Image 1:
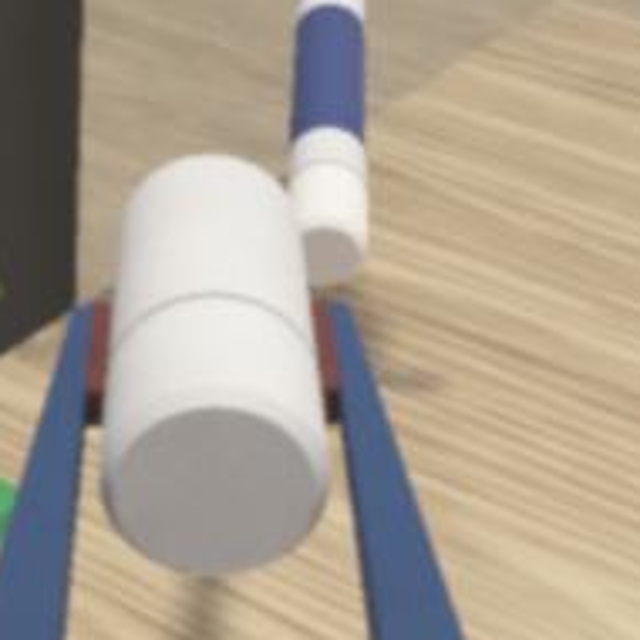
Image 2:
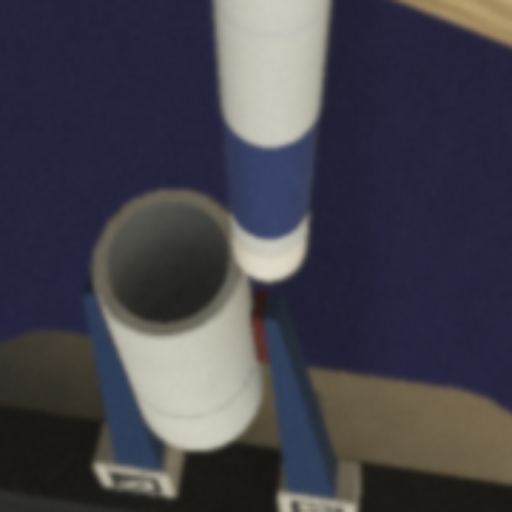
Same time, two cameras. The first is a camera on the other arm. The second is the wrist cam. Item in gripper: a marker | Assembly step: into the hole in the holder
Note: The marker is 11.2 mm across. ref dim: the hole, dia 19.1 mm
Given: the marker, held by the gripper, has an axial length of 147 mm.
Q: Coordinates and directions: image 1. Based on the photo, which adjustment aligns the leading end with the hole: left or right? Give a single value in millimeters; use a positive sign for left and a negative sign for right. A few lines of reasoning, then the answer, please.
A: Leading end at (325, 255), hole at (209, 237)
Gap along the axis ≈ 2.3 mm
Pushed straight in, it lands at (326, 263)
Its miss has a component of 114.3 px right
Scale that way ≈ 7.69 px/mm
Offset = 114.3 / 7.69 = 14.9 mm
Final answer: 14.9
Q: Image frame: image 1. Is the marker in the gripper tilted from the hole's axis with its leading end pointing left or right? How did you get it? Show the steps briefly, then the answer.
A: Leading end at (325, 255)
50 mm back along its center line: (329, 71)
If it were straight, that would be at (303, 111)
The difference has a component of 28.1 px right
At about 6.41 px/mm, that's 28.1 / 6.41 = 4.4 mm
Its back end leans asin(4.4 / 50) = 5° that way, so its leading end points left
Final answer: Left
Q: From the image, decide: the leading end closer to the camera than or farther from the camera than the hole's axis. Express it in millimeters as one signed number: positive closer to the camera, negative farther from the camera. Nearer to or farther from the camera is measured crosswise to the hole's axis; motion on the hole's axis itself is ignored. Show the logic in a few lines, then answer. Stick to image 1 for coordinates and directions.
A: Image 1: leading end at (325, 255), hole at (209, 237)
Image 2: leading end at (268, 243), hole at (167, 260)
Let g be the gap along the axis, d the offset away from image 1's camera, and s the offset to the right in image 1
s ≈ 14.9 mm
In image 1 it looks -2.6 mm out along the axis: 0.44 g - 0.89 d + 0.07 s = -2.6
In image 2 it looks -2.2 mm out along the axis: 0.4 g + 0.78 d - 0.48 s = -2.2
Solving: g = 2.2 mm, d = 5.2 mm
Final answer: -5.2
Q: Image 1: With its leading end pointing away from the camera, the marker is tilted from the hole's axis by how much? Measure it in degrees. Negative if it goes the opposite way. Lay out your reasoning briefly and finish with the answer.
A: Leading end at (325, 255)
50 mm back along its center line: (329, 71)
If it were straight, that would be at (303, 111)
The difference has a component of 38.7 px closer to the camera
At about 6.02 px/mm, that's 38.7 / 6.02 = 6.4 mm
Its back end leans asin(6.4 / 50) = 7° that way, so its leading end points farther from the camera
Final answer: 7
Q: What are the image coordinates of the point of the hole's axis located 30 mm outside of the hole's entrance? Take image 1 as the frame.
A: (207, 145)
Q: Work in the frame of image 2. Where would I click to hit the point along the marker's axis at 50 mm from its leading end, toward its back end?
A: (270, 134)
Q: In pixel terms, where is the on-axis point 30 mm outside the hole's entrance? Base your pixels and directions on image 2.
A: (144, 172)
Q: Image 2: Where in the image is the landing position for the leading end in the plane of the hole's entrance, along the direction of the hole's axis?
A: (269, 249)
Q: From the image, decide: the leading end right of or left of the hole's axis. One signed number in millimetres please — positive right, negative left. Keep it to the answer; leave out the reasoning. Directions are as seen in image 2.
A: 15.6
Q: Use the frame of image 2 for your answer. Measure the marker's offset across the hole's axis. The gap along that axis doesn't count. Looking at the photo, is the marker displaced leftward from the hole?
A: No
